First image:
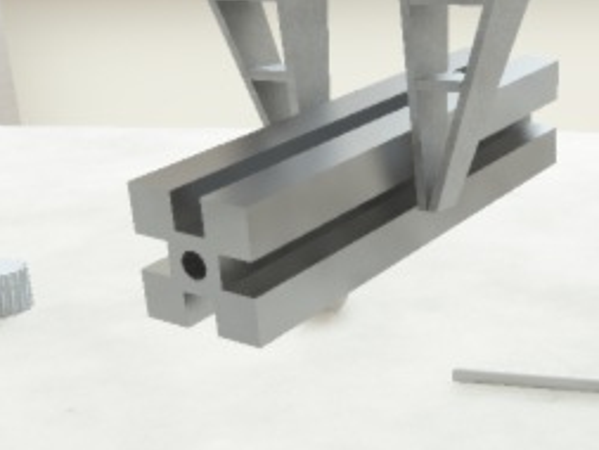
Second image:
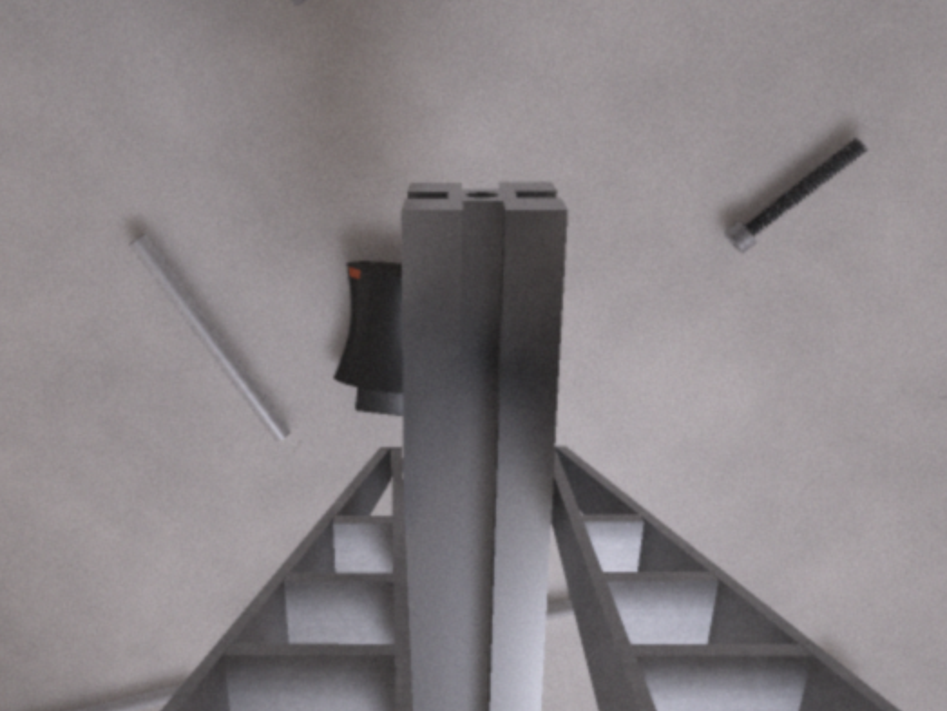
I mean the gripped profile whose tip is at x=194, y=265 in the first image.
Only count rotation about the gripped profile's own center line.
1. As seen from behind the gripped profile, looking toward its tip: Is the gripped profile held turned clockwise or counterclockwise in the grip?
counterclockwise

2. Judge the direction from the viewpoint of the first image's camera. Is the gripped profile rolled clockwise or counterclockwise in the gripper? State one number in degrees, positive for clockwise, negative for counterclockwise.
+4.8
